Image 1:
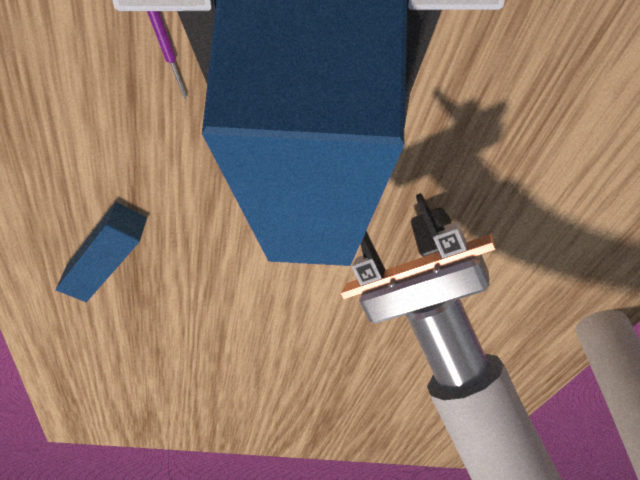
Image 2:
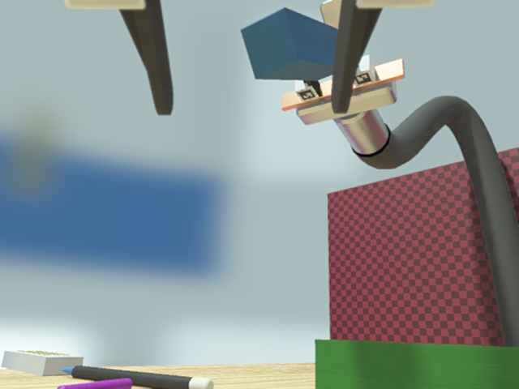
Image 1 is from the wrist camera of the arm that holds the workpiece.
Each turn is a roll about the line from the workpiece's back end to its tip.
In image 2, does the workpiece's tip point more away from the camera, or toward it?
Toward
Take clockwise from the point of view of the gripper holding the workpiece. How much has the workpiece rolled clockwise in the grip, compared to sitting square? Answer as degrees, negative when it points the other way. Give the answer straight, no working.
4
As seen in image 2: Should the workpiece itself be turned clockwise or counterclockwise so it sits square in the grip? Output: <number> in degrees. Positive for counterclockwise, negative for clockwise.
-4
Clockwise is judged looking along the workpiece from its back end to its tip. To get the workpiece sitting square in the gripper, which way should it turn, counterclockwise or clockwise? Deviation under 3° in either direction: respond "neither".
Counterclockwise
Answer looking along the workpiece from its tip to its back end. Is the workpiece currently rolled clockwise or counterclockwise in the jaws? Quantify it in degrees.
Counterclockwise, 4°
